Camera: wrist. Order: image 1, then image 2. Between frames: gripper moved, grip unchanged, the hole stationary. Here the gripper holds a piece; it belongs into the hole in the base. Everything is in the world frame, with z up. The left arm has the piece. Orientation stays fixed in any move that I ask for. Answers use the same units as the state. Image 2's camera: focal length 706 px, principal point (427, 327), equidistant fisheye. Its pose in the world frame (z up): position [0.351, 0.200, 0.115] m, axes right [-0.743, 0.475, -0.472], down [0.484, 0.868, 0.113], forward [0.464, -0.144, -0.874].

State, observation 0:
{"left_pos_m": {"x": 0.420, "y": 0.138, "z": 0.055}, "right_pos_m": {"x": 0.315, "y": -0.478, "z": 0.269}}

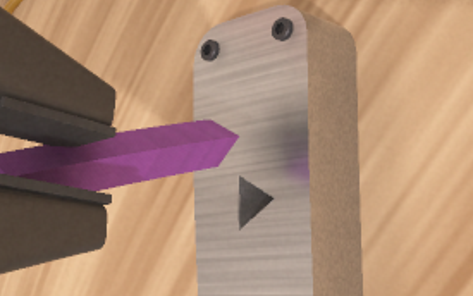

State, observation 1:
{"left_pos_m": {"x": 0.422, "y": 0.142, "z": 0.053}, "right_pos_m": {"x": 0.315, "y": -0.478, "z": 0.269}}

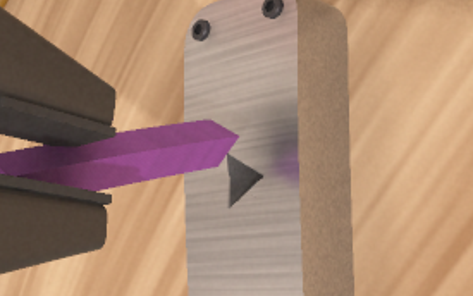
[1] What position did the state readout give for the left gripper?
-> {"x": 0.422, "y": 0.142, "z": 0.053}
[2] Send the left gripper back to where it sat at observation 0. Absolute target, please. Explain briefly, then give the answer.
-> Now at {"x": 0.422, "y": 0.142, "z": 0.053}
Move by {"x": -0.002, "y": -0.004, "z": 0.002}
x: 0.422 - 0.002 = 0.420
y: 0.142 - 0.004 = 0.138
z: 0.053 + 0.002 = 0.055
Answer: {"x": 0.420, "y": 0.138, "z": 0.055}
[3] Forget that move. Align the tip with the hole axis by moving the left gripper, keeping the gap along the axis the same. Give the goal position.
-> {"x": 0.428, "y": 0.145, "z": 0.053}
